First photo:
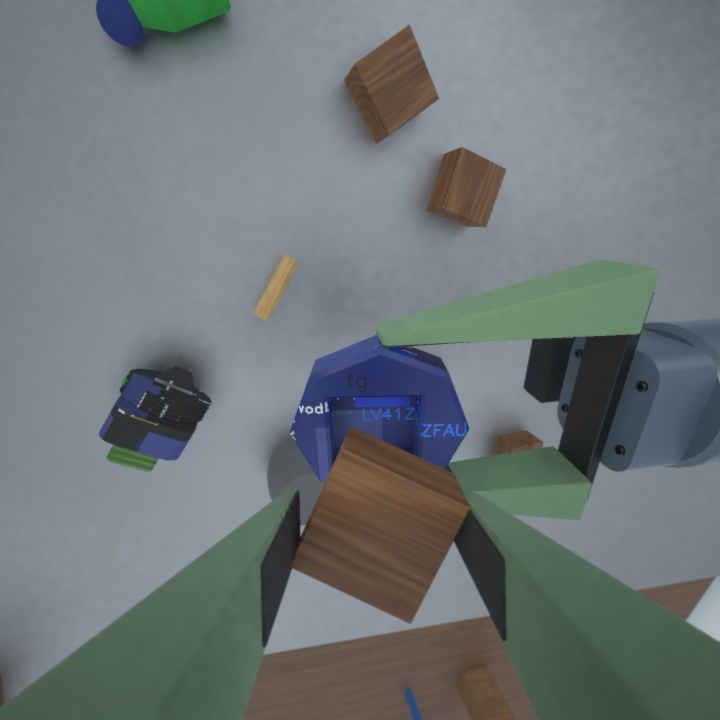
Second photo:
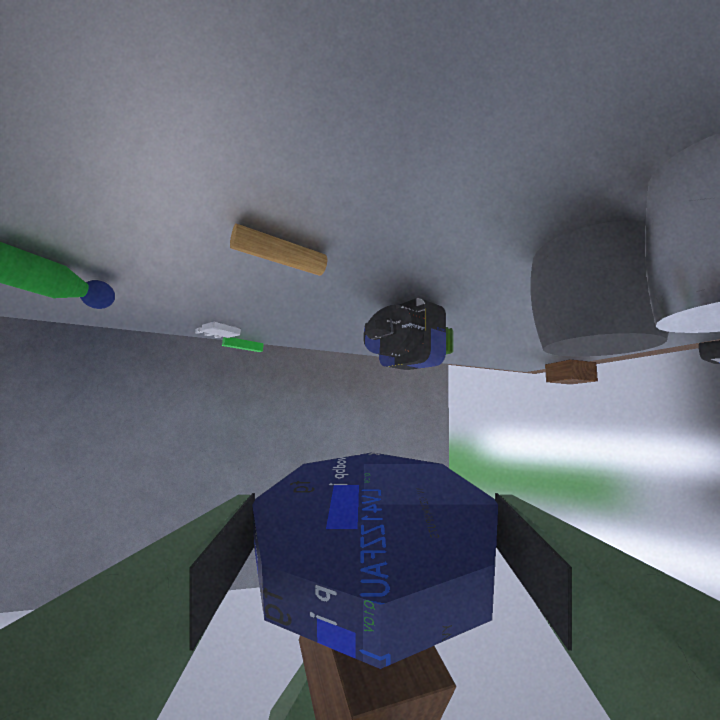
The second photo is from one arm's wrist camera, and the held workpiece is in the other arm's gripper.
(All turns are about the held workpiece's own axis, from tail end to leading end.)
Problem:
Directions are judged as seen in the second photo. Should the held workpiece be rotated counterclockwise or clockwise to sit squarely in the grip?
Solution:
Clockwise
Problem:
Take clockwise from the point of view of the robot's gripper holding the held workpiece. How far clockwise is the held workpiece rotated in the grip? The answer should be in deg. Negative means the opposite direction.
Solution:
25
